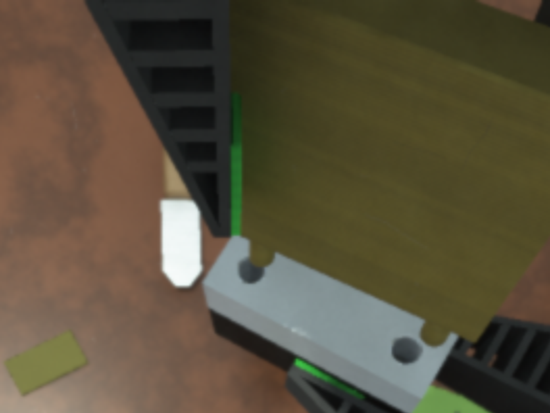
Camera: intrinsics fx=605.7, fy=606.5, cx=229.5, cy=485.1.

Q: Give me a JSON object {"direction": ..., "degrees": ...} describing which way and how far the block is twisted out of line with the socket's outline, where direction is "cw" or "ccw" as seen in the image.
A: {"direction": "ccw", "degrees": 2}
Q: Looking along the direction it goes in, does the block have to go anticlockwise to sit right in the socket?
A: No
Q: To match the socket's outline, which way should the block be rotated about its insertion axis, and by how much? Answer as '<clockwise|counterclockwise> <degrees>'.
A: clockwise 2
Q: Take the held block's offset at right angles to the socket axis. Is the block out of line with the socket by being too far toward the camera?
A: Yes
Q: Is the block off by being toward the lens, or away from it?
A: Toward the lens, 0.9 mm.
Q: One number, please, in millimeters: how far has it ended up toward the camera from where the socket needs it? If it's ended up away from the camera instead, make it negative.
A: +0.9 mm
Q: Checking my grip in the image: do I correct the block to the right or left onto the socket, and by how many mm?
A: Left, 2.8 mm
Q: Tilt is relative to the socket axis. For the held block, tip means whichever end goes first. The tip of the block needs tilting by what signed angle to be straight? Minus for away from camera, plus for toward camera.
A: -9°
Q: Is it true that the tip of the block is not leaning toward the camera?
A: No
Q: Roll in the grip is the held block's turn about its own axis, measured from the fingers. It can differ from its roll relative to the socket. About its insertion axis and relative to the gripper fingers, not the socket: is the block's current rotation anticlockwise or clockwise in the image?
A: clockwise
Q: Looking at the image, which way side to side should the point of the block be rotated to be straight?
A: Right
